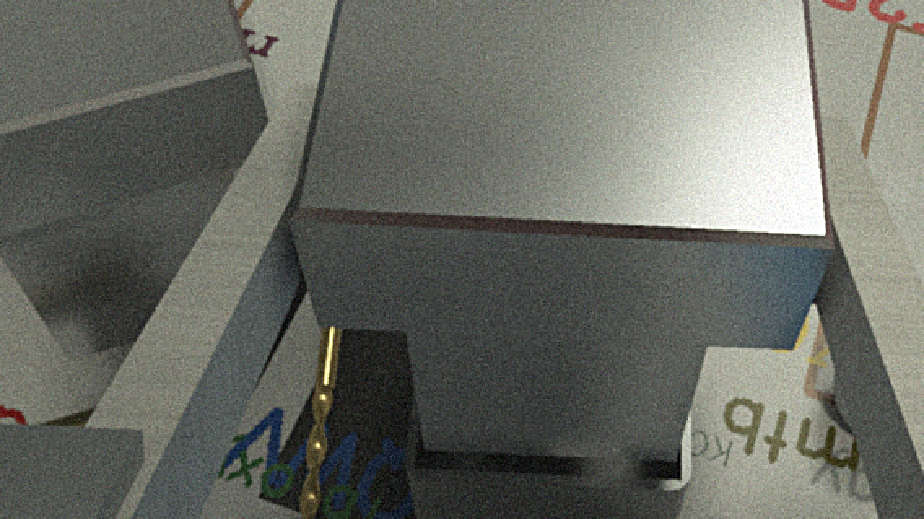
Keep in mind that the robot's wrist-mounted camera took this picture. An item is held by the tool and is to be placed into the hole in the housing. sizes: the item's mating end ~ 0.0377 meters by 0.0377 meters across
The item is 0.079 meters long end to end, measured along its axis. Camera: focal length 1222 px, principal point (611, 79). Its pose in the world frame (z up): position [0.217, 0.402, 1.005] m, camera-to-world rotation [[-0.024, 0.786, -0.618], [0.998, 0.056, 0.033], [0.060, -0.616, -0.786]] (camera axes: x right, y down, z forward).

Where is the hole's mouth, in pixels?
(555, 351)
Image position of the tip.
(557, 343)
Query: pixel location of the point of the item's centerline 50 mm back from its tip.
(566, 168)
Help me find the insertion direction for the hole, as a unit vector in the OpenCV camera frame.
[-0.06, 0.62, 0.79]
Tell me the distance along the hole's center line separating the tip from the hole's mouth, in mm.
2 mm
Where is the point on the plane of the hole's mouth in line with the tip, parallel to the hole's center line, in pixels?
(556, 350)
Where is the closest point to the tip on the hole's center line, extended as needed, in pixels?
(555, 344)
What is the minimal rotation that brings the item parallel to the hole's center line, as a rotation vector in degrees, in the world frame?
[0, 0, 0]
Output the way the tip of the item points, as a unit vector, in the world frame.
[0.00, 0.00, -1.00]
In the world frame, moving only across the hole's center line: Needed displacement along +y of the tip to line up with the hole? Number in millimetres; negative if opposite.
0
